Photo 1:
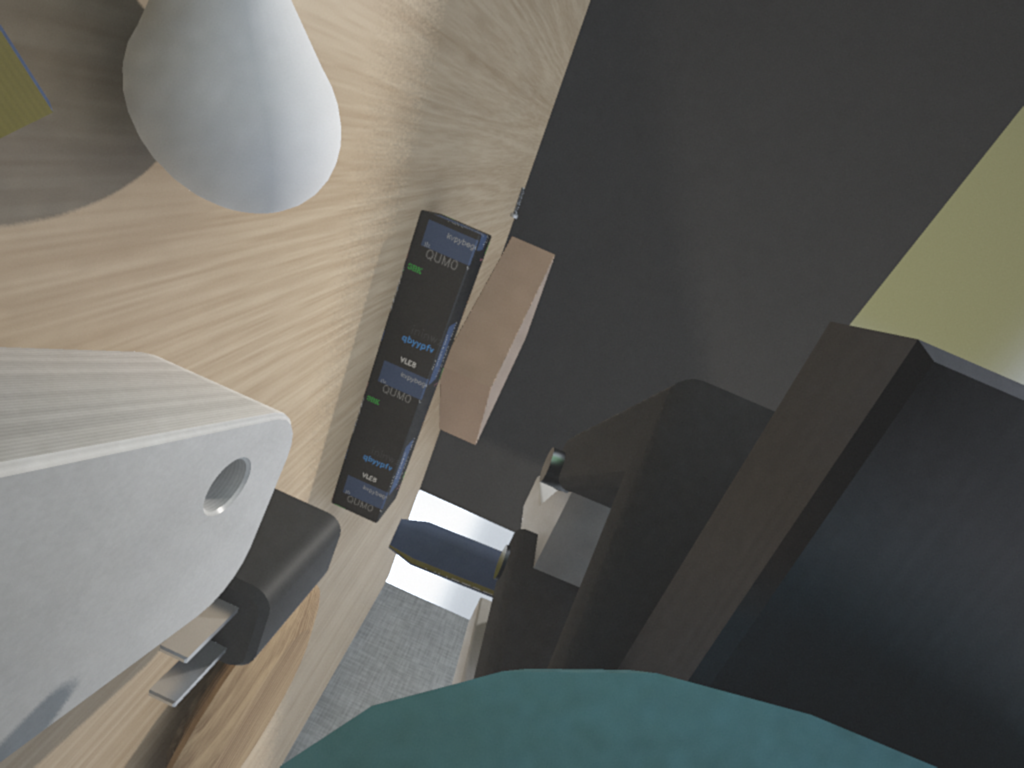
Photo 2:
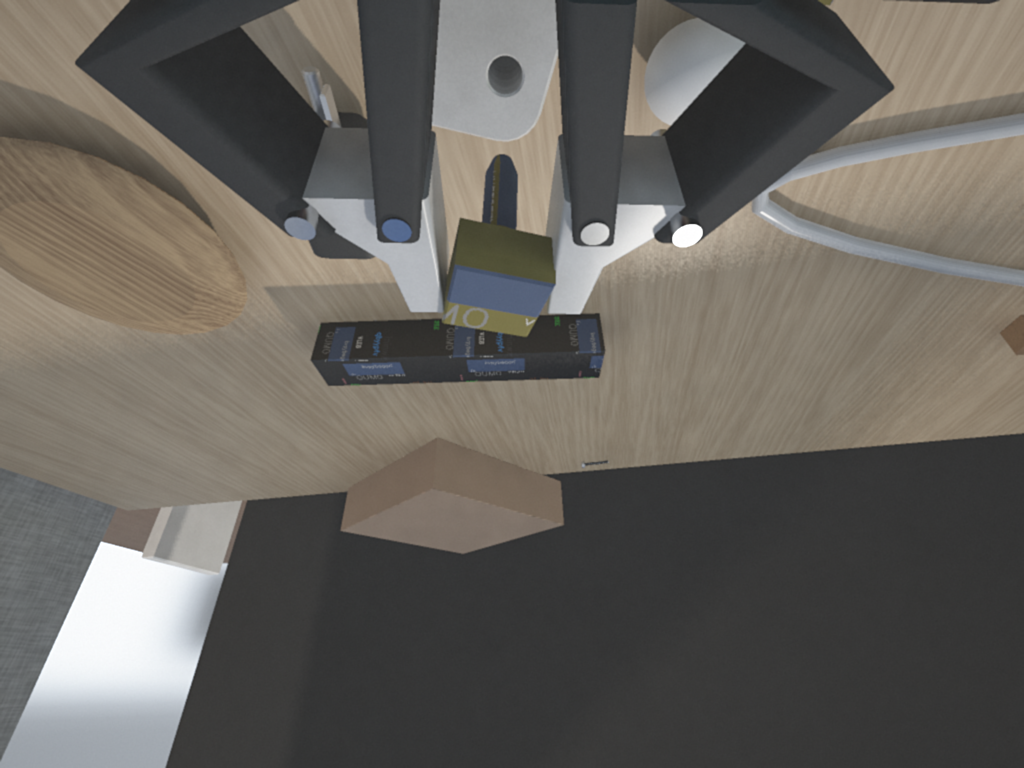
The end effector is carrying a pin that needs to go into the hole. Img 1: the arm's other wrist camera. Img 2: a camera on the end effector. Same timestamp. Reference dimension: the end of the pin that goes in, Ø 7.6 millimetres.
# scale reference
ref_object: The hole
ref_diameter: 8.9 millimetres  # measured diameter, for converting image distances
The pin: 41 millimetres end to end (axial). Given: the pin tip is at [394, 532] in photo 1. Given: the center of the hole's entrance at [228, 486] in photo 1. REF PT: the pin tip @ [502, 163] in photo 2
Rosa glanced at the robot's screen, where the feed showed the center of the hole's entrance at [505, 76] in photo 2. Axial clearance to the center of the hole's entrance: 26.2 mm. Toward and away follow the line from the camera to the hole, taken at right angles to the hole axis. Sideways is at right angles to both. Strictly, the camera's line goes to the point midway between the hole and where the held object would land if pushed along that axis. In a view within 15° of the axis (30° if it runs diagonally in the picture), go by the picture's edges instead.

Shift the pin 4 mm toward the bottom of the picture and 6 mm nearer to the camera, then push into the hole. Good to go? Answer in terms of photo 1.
Not yet. Tilt the pin's back end 3° toward the bottom of the picture and 6° nearer to the camera, pivoting on its tip. Then make that move, and push it straight in.
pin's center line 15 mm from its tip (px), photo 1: [474, 565]
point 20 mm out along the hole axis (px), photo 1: [342, 538]
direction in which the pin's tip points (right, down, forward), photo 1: [-0.91, -0.40, -0.09]
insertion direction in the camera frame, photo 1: [-0.91, -0.40, 0.03]
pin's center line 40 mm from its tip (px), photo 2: [495, 302]
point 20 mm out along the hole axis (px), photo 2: [505, 118]
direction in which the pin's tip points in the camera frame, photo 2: [0.03, -0.90, 0.44]
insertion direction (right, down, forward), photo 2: [-0.01, -0.84, 0.54]
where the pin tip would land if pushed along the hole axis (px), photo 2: [502, 106]
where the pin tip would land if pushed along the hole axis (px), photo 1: [258, 470]
